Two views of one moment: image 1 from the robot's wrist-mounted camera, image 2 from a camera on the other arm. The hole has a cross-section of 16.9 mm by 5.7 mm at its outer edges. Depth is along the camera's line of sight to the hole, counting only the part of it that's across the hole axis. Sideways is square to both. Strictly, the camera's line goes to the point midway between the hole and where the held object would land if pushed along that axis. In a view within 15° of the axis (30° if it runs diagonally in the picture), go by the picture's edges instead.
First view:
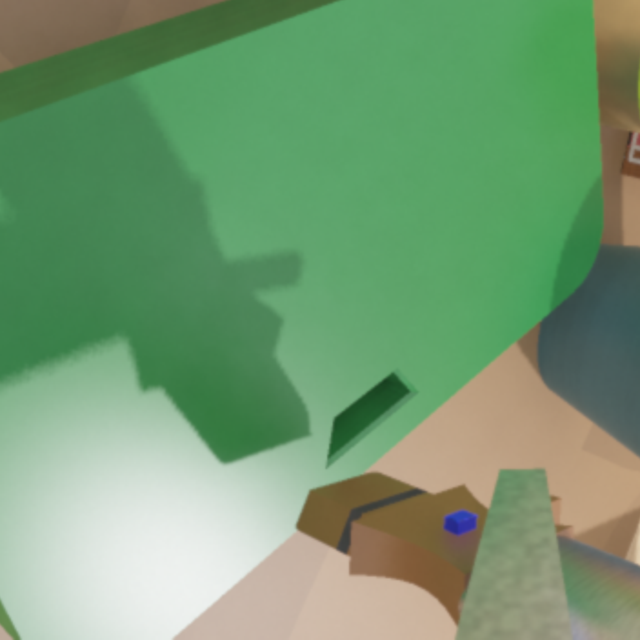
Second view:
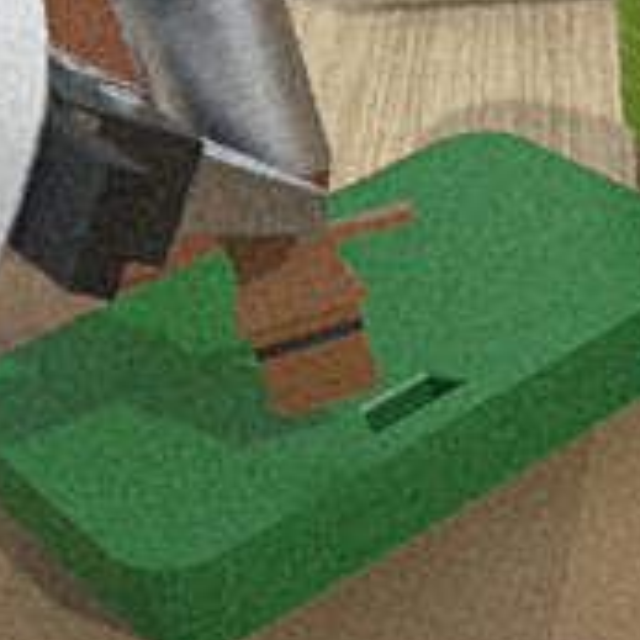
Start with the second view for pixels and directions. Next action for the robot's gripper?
Swing the held insert's back end 4.6° right and 8.8° closer to the camera, pivoting on its leading end. Turn it 25.7° counterclockwise, as seen from its back end. Move the held insert 11 mm right and 7 mm farther from the camera. Then push it straight in.
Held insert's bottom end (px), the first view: [341, 495]
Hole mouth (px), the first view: [370, 410]
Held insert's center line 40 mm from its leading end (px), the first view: [594, 608]
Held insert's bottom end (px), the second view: [327, 395]
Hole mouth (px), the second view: [406, 398]
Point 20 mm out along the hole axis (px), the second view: [383, 276]
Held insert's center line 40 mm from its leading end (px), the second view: [234, 106]
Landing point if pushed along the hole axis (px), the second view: [337, 441]
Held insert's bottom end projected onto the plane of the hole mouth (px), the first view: [301, 471]
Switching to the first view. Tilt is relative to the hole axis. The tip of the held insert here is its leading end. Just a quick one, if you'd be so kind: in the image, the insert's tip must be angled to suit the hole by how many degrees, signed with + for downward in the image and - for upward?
-5.6°
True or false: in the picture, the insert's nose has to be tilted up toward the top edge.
True
